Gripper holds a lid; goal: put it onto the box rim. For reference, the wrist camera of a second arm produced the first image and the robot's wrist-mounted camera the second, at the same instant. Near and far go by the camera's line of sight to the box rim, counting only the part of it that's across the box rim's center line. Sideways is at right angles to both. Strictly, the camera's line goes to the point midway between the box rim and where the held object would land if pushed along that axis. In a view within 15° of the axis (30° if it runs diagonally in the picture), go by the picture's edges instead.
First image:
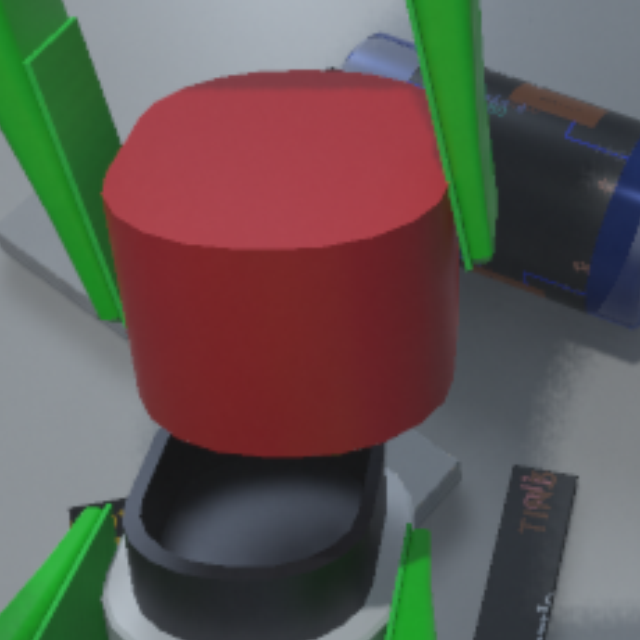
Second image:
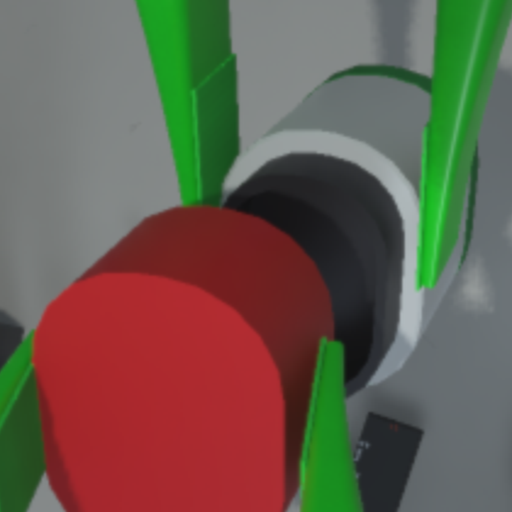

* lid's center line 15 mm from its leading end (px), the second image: (182, 401)
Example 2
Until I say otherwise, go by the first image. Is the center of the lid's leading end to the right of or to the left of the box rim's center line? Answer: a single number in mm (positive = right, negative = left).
6
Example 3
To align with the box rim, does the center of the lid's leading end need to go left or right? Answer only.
left
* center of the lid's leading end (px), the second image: (221, 349)
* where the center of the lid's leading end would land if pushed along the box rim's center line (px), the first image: (312, 465)
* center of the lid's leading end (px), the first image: (306, 344)
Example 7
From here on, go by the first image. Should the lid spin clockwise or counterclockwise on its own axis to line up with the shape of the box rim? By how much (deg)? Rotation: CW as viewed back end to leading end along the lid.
clockwise, 1 degree
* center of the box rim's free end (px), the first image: (260, 474)
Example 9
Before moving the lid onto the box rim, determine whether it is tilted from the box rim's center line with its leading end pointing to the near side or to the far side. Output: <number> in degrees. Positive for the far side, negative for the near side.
0
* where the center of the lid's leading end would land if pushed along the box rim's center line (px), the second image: (263, 300)
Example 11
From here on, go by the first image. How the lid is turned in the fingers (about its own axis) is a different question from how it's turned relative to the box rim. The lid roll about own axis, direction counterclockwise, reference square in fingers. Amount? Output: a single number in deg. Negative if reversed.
-1
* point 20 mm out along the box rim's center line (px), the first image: (249, 324)
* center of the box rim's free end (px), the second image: (298, 293)
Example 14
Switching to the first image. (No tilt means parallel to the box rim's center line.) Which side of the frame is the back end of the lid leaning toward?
Left
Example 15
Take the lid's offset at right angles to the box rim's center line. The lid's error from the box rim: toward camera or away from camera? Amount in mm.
Away from camera, 1 mm.
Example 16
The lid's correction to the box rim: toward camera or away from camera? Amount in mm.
Toward camera, 1 mm.
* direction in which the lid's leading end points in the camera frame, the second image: [0.18, -0.44, 0.88]
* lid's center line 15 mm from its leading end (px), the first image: (295, 220)
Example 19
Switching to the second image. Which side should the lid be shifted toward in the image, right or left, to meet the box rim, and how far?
Right, 4 mm
